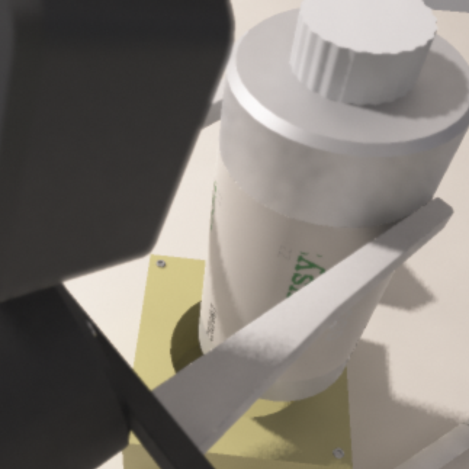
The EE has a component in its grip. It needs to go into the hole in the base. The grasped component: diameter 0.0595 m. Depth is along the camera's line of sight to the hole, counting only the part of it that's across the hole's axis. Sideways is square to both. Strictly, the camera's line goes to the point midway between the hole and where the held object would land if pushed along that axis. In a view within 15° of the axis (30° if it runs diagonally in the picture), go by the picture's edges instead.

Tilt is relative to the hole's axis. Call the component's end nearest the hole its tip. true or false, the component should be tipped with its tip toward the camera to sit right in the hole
false
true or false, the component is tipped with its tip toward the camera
true
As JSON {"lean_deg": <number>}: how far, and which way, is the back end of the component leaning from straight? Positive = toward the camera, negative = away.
{"lean_deg": -2}
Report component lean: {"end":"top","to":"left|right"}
{"end":"top","to":"left"}
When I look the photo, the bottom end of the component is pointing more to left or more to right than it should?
right
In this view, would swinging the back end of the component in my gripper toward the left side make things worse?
Yes
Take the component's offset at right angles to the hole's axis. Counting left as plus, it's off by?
-10 mm
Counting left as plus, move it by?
10 mm
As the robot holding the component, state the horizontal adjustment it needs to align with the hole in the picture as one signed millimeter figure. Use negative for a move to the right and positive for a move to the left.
+10 mm
